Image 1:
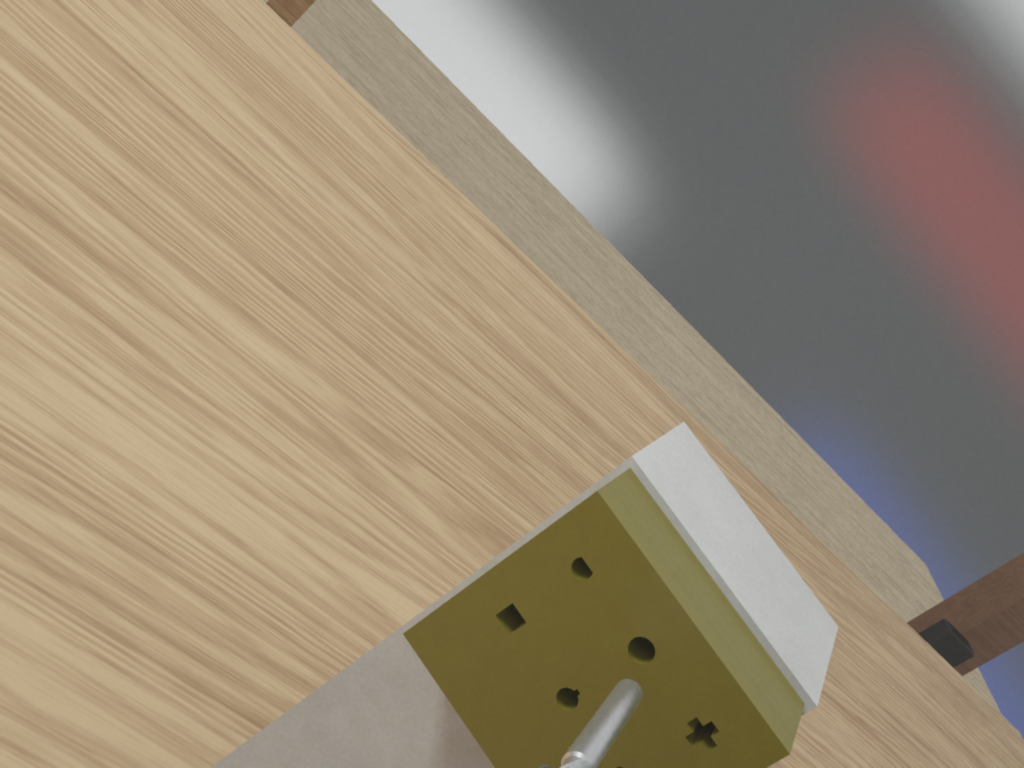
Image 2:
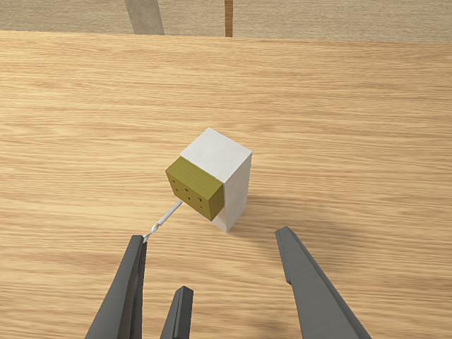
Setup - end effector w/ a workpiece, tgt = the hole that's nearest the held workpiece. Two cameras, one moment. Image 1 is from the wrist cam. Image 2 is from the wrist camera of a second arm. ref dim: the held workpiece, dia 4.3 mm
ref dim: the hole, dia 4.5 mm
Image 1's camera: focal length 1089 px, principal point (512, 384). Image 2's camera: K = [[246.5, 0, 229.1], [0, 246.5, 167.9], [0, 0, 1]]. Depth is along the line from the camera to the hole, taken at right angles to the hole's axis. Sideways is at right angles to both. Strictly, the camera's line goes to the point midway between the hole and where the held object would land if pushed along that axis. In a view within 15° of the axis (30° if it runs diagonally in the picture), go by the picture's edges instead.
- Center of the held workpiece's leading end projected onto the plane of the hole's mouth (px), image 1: (647, 666)
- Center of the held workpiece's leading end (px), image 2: (180, 201)
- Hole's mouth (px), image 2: (186, 190)
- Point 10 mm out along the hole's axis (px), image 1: (624, 672)
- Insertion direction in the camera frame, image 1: [0.36, -0.11, 0.93]
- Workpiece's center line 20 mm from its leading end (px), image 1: (590, 747)
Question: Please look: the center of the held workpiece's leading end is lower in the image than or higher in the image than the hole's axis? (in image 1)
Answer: Lower
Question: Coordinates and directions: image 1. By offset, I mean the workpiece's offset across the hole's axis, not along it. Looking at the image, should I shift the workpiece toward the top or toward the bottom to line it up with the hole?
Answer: Shift it toward the top of the image.
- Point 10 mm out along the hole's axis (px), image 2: (179, 198)
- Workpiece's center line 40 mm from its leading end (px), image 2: (145, 237)
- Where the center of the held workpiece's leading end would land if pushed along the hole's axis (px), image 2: (189, 192)
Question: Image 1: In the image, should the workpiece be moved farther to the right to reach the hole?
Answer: No
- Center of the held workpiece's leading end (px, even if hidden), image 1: (629, 691)
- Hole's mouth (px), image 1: (641, 650)
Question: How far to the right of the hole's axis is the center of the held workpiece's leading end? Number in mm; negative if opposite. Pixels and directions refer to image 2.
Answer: 2.6
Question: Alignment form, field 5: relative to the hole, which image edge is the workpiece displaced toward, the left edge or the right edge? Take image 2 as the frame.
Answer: Right edge
